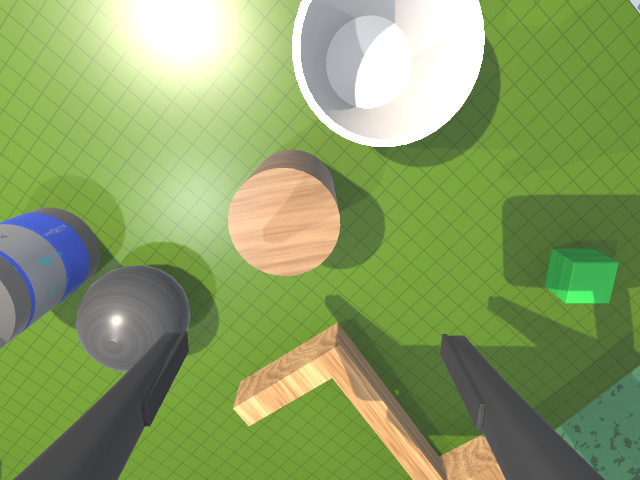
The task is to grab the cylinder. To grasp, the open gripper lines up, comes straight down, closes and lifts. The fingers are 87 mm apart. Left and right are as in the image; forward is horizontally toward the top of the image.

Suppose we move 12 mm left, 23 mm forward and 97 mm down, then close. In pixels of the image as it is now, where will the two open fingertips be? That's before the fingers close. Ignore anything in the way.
[214, 208] and [374, 210]

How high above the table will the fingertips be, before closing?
49 mm

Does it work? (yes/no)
yes
